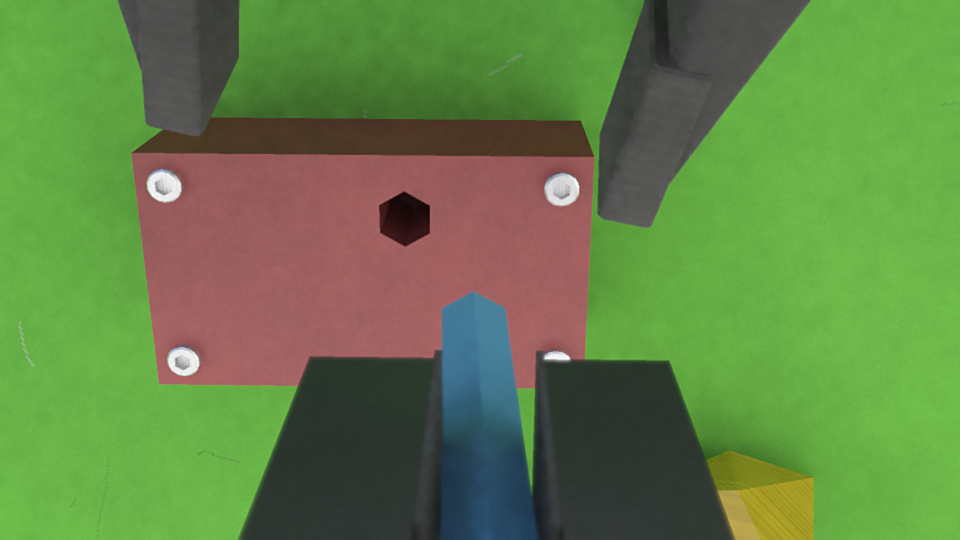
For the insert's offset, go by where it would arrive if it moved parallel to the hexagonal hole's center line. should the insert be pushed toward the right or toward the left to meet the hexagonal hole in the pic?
toward the left
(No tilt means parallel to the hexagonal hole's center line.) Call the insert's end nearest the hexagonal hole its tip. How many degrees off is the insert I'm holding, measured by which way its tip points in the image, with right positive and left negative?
-2.9°
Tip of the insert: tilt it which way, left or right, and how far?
2.9° to the right
